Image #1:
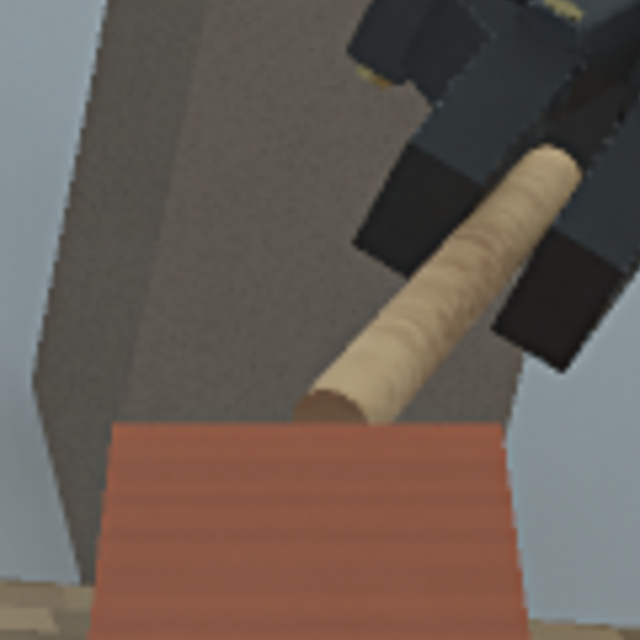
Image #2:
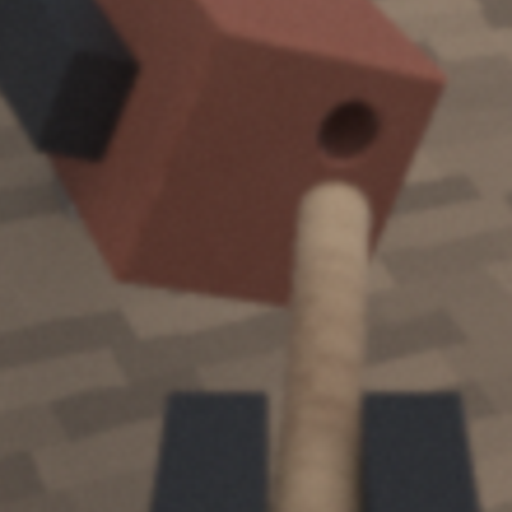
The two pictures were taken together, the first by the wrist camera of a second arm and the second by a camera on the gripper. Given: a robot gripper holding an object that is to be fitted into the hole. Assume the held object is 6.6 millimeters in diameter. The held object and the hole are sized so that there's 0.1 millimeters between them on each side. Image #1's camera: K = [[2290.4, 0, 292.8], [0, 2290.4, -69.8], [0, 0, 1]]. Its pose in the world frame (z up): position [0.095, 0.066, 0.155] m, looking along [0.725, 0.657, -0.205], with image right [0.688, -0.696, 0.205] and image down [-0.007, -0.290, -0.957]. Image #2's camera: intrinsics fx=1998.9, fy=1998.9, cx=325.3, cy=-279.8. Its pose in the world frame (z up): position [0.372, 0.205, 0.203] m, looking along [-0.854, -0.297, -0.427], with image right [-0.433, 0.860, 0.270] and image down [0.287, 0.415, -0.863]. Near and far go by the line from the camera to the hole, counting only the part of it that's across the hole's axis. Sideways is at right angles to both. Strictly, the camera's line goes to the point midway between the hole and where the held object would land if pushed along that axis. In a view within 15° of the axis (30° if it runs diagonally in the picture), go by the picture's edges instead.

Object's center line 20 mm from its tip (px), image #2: (326, 342)
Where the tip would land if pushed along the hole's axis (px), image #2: (283, 147)
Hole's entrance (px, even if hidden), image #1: (241, 508)
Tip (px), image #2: (334, 214)
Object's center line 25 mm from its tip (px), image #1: (440, 303)
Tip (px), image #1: (331, 429)
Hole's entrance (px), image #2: (349, 133)
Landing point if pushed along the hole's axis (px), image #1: (334, 540)
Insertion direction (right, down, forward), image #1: [0.00, 0.42, -0.91]
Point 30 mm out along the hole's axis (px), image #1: (248, 273)
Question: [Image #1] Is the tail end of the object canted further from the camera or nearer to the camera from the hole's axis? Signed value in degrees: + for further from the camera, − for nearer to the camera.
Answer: 10
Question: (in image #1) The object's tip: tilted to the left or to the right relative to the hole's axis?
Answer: Left
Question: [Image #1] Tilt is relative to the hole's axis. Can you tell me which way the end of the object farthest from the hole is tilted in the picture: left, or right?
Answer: Right
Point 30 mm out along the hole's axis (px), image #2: (487, 296)
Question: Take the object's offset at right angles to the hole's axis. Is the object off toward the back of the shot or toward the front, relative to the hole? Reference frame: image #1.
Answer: Toward the back
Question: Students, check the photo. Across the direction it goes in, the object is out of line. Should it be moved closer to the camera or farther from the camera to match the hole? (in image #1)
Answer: Closer
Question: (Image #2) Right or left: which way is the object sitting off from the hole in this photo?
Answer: left
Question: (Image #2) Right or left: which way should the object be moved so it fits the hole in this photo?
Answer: right
